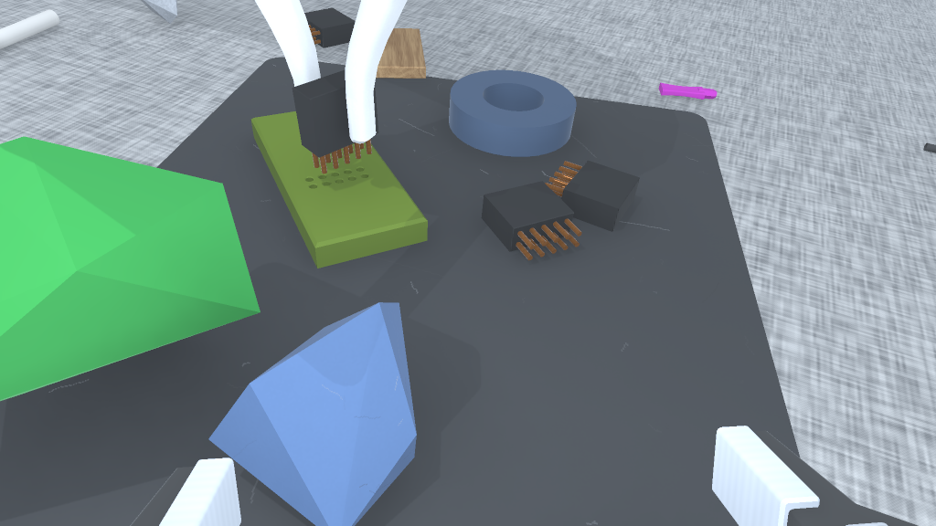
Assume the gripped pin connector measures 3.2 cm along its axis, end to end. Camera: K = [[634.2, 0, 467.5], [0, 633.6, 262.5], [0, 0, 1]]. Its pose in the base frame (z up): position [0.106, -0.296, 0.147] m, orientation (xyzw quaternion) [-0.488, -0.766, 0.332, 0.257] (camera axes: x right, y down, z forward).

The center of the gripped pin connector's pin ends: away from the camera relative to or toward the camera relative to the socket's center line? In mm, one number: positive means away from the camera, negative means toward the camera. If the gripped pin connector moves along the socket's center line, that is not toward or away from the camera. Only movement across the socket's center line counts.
0.8
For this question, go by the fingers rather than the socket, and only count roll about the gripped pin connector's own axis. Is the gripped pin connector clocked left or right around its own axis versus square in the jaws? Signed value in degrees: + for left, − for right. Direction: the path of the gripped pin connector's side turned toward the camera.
20
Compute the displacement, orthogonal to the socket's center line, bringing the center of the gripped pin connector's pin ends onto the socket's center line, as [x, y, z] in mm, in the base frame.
[2.2, -1.9, 0.0]
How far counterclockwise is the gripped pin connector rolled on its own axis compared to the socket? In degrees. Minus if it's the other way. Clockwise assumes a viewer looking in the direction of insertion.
16
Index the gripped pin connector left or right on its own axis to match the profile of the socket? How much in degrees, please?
Left, 16 degrees
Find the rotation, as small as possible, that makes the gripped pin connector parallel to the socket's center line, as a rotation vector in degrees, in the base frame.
[-2, -2, 0]
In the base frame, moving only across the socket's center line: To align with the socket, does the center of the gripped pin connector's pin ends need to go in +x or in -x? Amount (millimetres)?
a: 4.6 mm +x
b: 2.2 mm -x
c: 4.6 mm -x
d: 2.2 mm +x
d
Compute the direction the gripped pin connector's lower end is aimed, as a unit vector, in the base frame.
[-0.04, 0.03, -1.00]
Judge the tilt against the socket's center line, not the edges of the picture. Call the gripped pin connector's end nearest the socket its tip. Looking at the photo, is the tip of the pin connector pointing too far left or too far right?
It's pointing too far right.
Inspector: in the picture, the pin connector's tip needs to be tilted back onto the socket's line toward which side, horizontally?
Left
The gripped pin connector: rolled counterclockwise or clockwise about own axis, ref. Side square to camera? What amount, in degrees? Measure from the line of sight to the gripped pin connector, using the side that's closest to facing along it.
Counterclockwise, 31 degrees
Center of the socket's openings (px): [337, 177]
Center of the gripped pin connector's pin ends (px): [343, 159]
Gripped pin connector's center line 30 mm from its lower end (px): [334, 86]
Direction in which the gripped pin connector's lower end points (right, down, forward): [-0.02, 0.75, 0.67]
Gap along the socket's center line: 7.3 mm
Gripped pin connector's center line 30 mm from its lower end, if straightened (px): [338, 85]
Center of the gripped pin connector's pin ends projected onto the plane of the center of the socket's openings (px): [344, 175]
